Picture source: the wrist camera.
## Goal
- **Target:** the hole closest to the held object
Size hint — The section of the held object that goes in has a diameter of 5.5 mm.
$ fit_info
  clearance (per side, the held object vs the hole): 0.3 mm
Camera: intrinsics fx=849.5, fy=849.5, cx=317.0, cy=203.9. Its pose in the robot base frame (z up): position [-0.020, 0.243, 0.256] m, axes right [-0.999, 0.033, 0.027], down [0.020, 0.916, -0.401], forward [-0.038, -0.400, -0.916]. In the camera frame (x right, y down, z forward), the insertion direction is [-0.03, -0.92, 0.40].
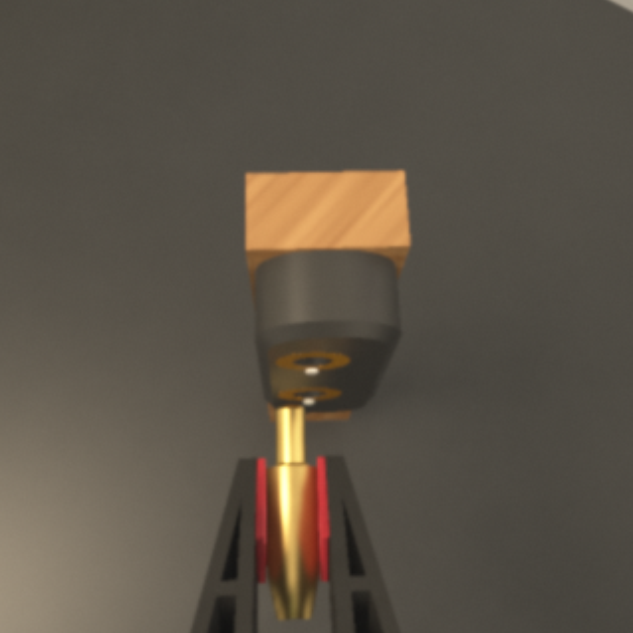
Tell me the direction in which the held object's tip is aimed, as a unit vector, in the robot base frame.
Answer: [0.00, -1.00, 0.00]
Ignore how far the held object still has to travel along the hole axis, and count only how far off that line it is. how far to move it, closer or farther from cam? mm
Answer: closer, 4.5 mm
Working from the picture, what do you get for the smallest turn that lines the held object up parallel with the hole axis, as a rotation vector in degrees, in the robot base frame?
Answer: [0, 0, 0]
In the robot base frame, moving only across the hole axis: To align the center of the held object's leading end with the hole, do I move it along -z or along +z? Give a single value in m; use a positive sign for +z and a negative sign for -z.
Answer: +0.0046
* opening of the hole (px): (309, 394)
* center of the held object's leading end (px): (290, 406)
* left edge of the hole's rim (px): (292, 394)
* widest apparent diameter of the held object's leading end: 21 px
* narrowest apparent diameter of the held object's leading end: 4 px
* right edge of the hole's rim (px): (326, 393)
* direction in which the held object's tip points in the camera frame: [-0.03, -0.92, 0.40]
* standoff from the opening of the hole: 0.0012 m
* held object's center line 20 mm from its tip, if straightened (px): (292, 522)
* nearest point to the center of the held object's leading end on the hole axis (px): (309, 401)
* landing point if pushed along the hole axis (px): (289, 399)
